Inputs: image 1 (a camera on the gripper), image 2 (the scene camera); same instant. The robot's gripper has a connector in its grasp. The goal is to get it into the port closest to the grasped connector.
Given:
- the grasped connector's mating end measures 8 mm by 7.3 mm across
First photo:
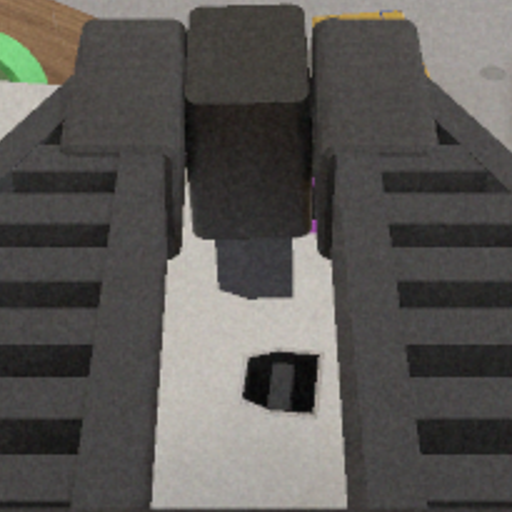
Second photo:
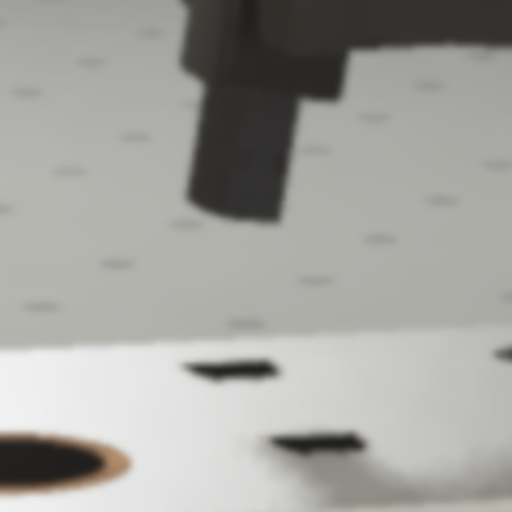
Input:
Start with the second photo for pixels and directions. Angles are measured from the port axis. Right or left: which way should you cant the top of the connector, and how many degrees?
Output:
Left, 9 degrees
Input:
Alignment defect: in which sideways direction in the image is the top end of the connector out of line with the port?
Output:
Right
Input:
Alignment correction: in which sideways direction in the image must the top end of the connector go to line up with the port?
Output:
Left
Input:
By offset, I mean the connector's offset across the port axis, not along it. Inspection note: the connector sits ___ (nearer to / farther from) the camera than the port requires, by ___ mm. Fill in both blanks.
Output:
Nearer to, 3 mm
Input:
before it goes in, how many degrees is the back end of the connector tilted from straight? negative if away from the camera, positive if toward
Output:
-2°
